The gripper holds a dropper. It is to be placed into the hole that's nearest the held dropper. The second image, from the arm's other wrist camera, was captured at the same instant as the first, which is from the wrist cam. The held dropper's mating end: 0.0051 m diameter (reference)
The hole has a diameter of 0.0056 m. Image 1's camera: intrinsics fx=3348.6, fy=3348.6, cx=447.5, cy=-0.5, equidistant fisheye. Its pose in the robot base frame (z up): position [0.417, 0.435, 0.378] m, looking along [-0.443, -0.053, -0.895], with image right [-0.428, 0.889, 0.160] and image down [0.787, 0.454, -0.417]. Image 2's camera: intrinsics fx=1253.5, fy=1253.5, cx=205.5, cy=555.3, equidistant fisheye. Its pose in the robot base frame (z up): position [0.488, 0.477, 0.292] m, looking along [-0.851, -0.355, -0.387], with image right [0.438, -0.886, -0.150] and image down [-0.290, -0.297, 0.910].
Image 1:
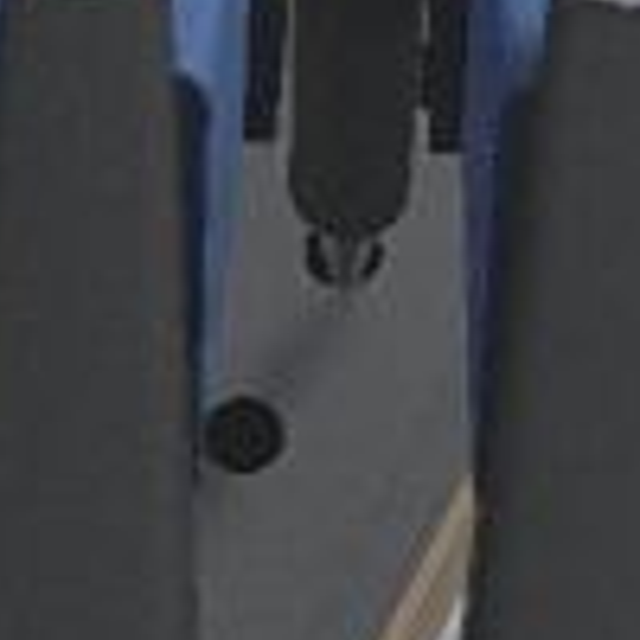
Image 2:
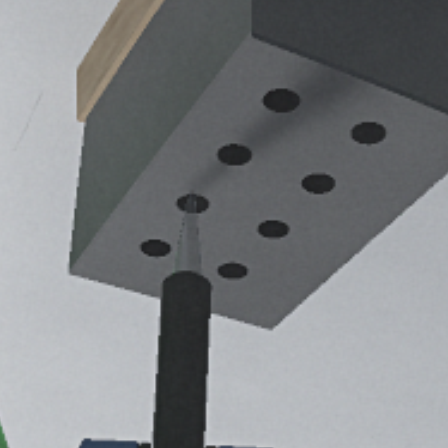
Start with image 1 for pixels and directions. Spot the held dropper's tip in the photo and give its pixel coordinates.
[344, 297]
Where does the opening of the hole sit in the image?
[342, 251]
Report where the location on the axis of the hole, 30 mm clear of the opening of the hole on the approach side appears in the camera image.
[352, 56]
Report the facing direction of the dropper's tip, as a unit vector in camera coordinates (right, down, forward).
[-0.05, 0.47, 0.88]
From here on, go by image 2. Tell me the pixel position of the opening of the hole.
[192, 204]
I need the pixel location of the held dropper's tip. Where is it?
[191, 192]
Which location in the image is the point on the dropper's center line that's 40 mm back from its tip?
[180, 406]
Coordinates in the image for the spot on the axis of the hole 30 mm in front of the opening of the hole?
[184, 358]
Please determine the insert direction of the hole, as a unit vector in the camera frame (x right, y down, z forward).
[0.04, -0.94, 0.34]
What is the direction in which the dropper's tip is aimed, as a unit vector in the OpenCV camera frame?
[0.04, -0.94, 0.34]
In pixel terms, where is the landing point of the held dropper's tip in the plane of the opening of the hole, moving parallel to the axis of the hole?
[191, 191]
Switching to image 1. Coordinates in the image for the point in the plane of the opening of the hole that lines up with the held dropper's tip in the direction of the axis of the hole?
[344, 298]
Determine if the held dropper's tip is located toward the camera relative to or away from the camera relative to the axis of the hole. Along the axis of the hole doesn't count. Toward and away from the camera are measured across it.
Toward
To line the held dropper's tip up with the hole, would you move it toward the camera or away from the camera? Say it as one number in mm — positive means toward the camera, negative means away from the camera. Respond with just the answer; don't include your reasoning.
-3.6
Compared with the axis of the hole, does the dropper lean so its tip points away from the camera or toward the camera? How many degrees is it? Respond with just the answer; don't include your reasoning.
0.0°
